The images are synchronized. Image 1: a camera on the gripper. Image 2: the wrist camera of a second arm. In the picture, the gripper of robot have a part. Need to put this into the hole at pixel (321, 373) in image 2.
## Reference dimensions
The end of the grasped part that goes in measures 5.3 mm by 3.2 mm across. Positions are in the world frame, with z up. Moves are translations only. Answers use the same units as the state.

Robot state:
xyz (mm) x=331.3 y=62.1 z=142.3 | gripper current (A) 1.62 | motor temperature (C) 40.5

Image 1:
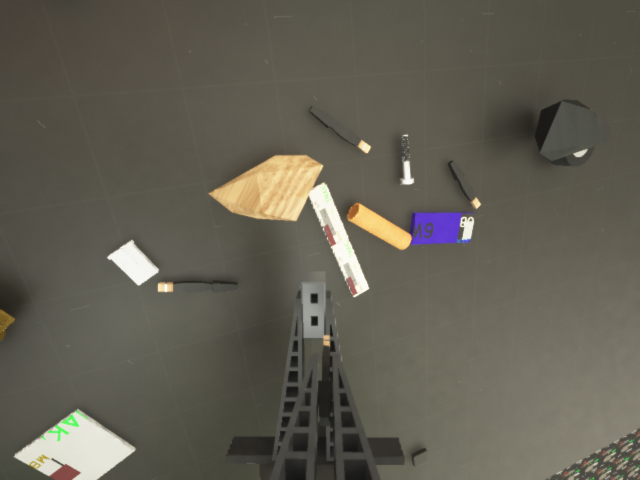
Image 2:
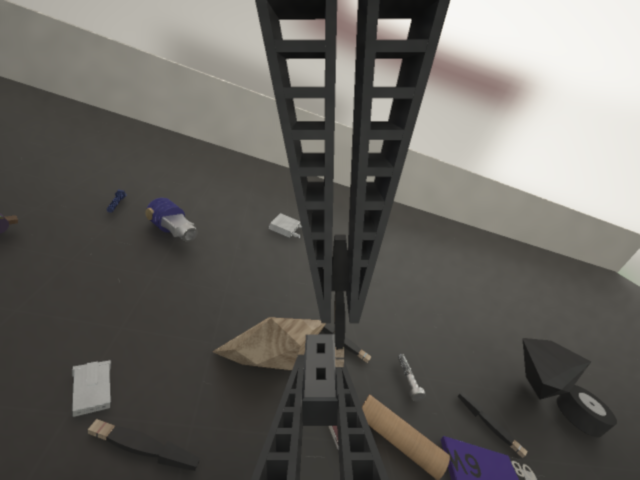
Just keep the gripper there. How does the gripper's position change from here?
x=0.0 y=0.0 z=0.0
